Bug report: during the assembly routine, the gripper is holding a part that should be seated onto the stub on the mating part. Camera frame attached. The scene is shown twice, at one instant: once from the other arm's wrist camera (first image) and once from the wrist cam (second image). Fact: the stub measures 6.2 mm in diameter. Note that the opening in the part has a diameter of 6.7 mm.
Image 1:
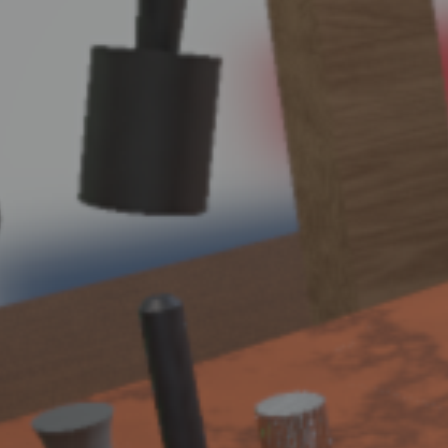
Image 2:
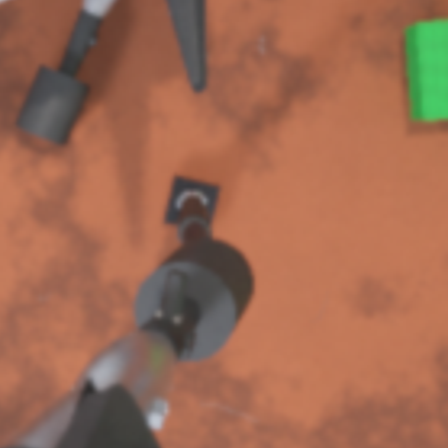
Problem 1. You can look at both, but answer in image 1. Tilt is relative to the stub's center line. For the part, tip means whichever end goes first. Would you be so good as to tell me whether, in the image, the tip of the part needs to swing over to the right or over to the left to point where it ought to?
It needs to swing 14° over to the right.

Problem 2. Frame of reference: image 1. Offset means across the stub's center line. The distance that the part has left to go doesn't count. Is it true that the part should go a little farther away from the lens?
No

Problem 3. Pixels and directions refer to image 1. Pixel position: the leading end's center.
[142, 205]

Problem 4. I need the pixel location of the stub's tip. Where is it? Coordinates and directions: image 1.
[158, 297]

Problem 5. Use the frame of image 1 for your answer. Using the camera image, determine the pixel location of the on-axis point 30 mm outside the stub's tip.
[123, 76]

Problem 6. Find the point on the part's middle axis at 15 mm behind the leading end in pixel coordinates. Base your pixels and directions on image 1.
[152, 97]

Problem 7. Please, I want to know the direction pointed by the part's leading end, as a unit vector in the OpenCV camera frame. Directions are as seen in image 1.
[-0.10, 0.99, 0.10]

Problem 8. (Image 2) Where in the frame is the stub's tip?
[197, 256]

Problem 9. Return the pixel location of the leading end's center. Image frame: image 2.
[208, 282]

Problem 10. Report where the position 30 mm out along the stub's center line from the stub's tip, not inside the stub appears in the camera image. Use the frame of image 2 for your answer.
[199, 279]

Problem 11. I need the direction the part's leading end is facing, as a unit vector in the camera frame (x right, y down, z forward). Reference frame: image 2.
[0.22, -0.21, 0.95]

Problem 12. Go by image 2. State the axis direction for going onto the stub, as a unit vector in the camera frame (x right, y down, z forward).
[0.00, -0.12, 0.99]

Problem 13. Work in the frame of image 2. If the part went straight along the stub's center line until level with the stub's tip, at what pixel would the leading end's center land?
[207, 272]

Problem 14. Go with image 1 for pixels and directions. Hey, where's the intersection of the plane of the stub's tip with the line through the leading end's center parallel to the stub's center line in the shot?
[156, 291]
